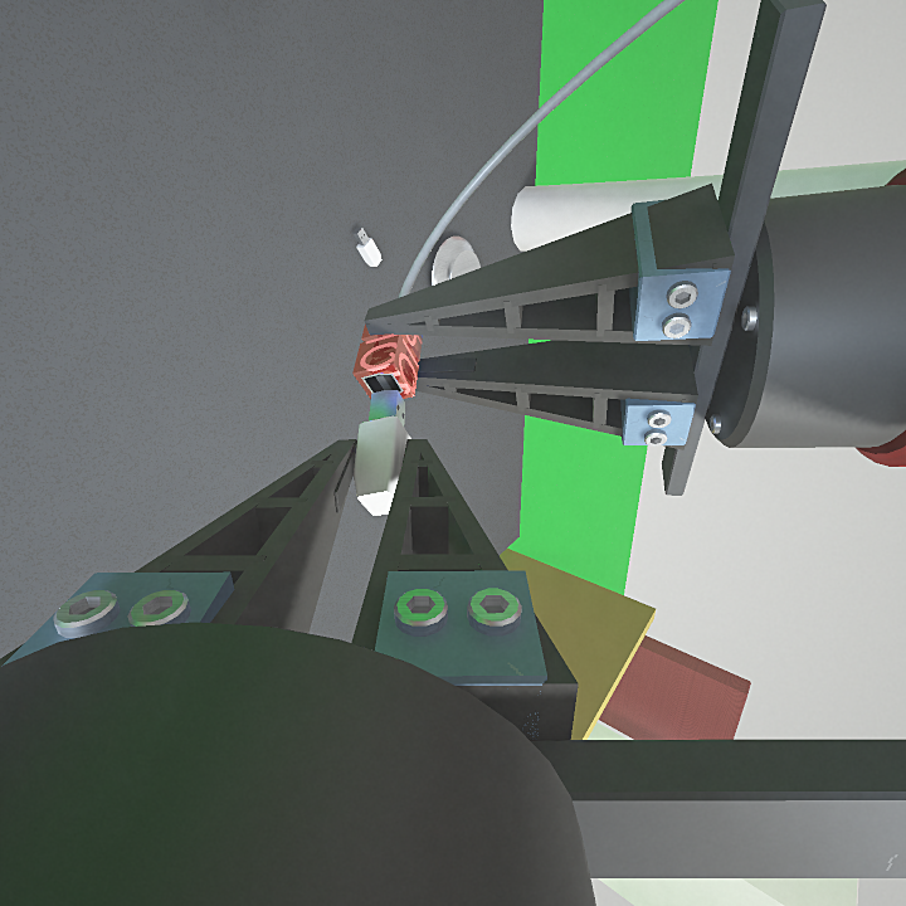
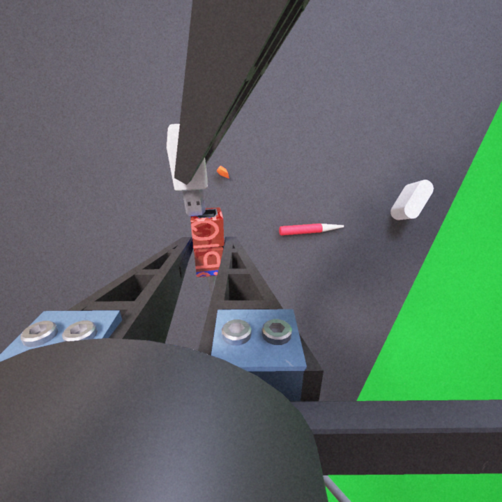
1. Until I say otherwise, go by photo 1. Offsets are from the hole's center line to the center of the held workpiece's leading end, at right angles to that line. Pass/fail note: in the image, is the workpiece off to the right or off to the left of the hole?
Off to the right
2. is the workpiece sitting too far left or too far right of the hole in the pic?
too far right
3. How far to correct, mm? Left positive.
2 mm
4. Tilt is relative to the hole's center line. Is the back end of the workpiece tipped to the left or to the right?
right
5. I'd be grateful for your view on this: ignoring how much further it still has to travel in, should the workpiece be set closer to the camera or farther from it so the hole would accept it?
closer
